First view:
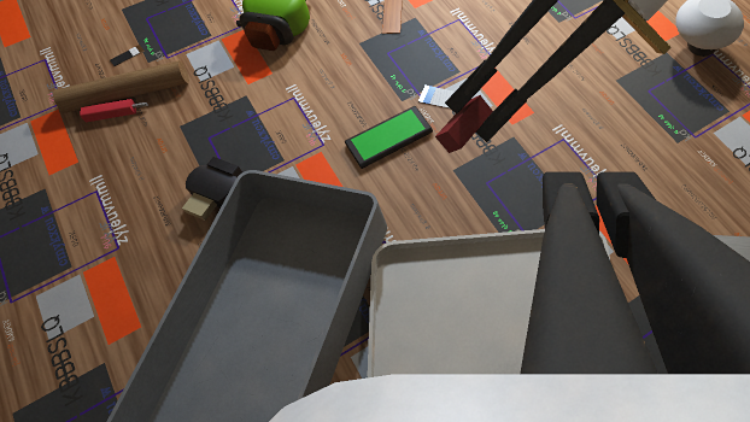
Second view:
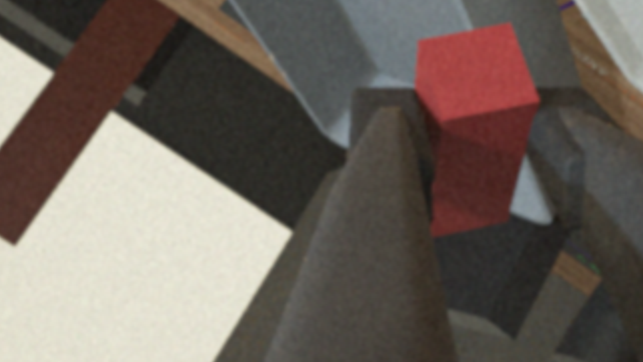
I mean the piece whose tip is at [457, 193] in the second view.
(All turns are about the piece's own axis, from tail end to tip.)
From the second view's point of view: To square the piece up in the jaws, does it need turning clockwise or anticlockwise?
clockwise
